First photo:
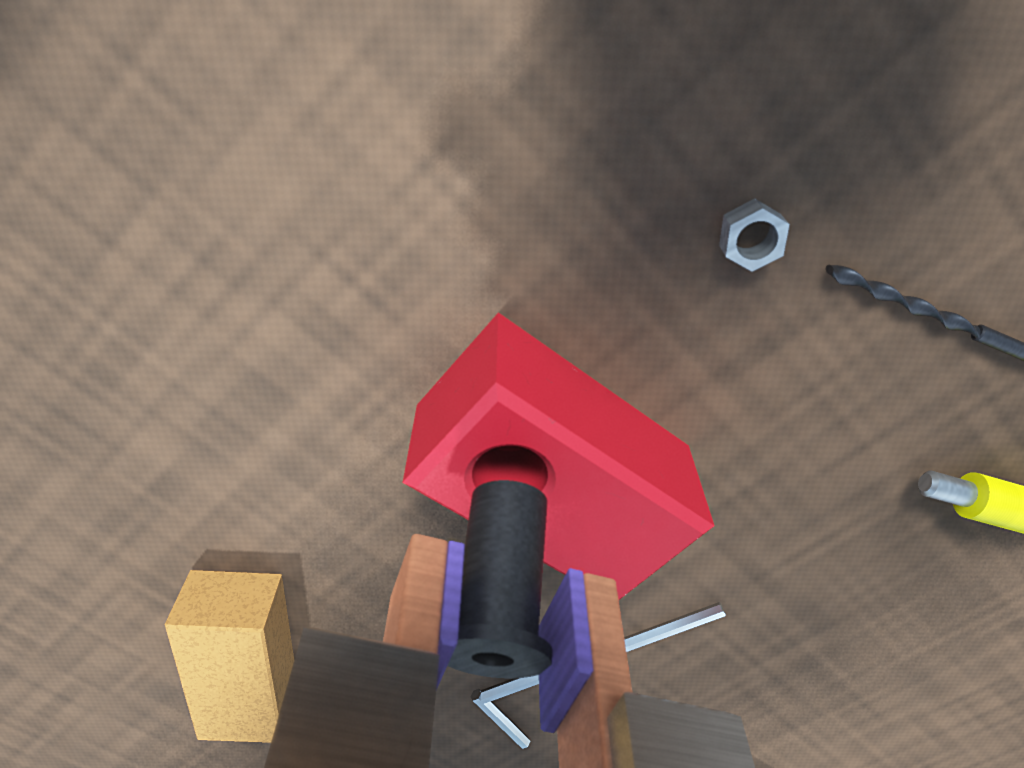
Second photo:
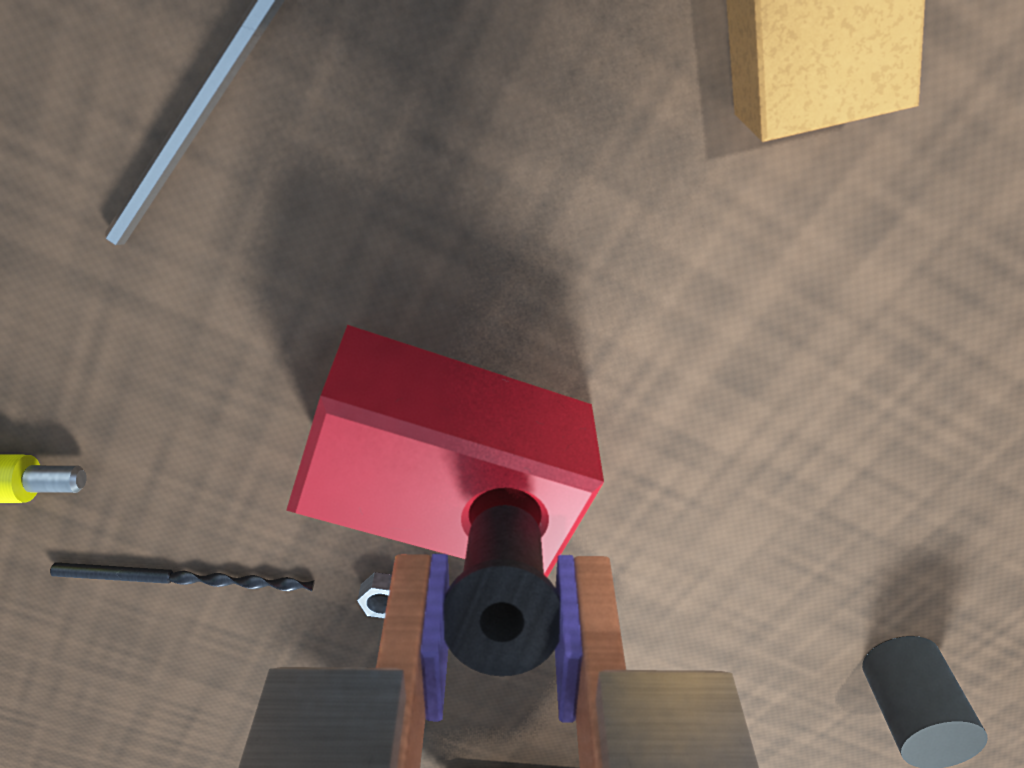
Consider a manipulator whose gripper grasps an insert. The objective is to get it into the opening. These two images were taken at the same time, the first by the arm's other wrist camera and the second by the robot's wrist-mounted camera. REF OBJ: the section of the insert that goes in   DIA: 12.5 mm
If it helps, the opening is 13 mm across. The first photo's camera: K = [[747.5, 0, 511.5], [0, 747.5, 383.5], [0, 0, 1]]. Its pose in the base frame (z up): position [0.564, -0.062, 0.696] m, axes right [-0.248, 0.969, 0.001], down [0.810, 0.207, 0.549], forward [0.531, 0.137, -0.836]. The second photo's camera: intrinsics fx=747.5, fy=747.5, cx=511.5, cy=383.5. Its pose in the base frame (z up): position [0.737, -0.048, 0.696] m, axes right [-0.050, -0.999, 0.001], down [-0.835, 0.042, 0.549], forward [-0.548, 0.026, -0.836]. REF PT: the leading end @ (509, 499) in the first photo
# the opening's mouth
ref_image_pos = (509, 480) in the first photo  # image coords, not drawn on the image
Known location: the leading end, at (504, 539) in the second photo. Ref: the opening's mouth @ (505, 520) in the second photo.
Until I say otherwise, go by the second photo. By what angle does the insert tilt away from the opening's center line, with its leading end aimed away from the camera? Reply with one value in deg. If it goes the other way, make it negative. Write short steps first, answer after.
Leading end at (504, 539)
20 mm back along its center line: (502, 599)
If it were straight, that would be at (504, 636)
The difference has a component of 30.4 px towards the camera
At about 4.54 px/mm, that's 30.4 / 4.54 = 6.7 mm
Its rear end leans asin(6.7 / 20) = 20° that way, so its leading end points away from the camera
Answer: +20
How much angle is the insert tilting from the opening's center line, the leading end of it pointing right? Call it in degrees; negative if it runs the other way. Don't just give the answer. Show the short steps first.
Leading end at (504, 539)
20 mm back along its center line: (502, 599)
If it were straight, that would be at (504, 636)
The difference has a component of 1.5 px left
At about 6.84 px/mm, that's 1.5 / 6.84 = 0.2 mm
Its rear end leans asin(0.2 / 20) = 1° that way, so its leading end points right
Answer: +1
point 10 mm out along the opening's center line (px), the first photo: (509, 521)
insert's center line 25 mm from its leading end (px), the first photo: (493, 653)
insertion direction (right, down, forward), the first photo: [0.00, -0.55, 0.84]
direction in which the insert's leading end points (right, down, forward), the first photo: [0.09, -0.79, 0.61]
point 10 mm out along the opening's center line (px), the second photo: (504, 563)
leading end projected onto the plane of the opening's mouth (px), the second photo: (505, 519)
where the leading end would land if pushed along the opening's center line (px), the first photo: (509, 480)
